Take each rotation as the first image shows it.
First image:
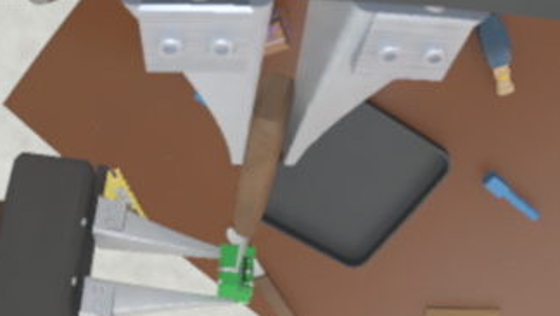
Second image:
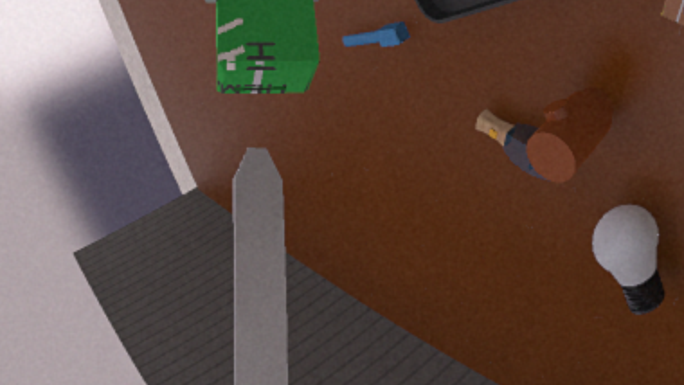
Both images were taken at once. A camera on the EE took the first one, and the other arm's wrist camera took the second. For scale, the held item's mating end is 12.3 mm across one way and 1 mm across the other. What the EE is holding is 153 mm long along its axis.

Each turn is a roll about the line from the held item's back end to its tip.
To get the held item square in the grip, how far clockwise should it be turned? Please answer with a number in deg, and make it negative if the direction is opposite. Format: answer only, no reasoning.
-21
